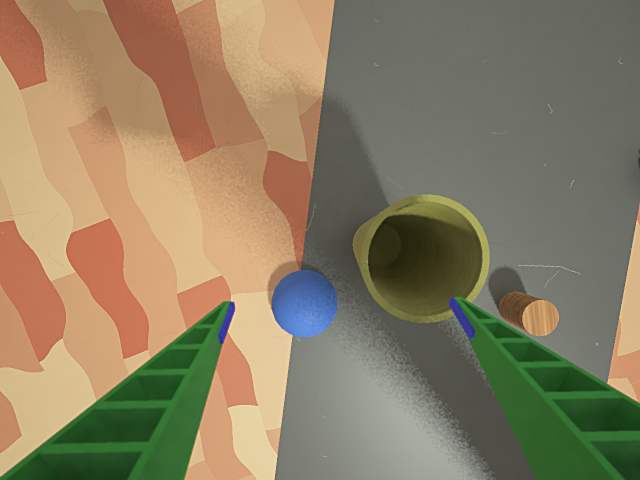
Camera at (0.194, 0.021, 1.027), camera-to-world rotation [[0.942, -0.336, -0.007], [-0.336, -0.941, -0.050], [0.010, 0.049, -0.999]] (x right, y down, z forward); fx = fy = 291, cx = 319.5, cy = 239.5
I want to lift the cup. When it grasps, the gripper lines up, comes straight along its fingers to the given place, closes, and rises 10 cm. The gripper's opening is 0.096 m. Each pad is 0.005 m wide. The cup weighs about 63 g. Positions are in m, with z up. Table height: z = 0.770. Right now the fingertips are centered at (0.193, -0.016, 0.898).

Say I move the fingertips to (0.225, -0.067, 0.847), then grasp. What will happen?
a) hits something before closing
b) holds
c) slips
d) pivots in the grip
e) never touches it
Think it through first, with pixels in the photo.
Open fingertips: (334, 342) and (485, 339)
Their height above the table: 0.077 m
Way in: clear.
Between the pads: nothing. They close 0.026 m to the side of it.
Answer: e

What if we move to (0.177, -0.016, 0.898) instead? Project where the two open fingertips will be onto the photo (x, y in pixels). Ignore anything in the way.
(202, 316) and (416, 312)

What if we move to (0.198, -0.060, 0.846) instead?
(290, 345) and (441, 342)

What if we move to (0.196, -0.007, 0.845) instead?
(258, 267) and (411, 265)

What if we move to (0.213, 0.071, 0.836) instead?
(243, 143) and (392, 141)

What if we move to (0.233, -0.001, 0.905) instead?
(307, 246) and (535, 242)

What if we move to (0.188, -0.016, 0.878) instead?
(237, 297) and (423, 294)

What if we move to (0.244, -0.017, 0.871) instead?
(338, 263) and (516, 260)

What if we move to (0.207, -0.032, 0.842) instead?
(289, 298) and (438, 295)
